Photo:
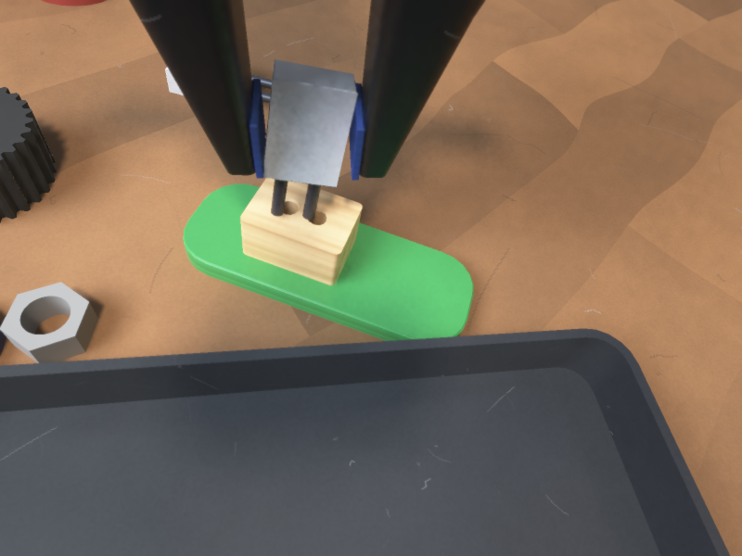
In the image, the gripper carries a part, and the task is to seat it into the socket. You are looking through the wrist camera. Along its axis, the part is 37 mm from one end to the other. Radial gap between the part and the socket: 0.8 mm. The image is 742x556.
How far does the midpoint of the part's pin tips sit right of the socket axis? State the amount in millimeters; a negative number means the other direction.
-2.6
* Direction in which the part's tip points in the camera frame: [-0.23, 0.69, 0.68]
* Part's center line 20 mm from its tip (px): [304, 145]

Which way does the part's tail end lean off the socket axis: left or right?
Right

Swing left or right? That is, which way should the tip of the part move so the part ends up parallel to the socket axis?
Right
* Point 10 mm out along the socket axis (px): [305, 183]

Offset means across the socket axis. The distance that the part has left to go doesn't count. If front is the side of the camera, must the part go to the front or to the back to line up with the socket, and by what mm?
To the back, 1.9 mm.
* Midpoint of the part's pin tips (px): [292, 214]

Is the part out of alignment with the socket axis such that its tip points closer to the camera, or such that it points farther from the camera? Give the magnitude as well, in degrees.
10.0° closer

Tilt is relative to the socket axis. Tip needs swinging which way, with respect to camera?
Away from the camera.
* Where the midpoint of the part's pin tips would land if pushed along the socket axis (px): [292, 216]

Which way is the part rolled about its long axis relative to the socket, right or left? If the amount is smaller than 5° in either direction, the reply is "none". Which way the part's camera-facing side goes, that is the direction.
Right

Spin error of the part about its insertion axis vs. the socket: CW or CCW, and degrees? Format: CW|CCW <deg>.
CCW 22.5
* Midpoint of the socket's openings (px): [303, 211]
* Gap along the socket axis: 0.8 mm
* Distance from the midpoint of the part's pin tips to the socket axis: 3.2 mm
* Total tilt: 11.1°
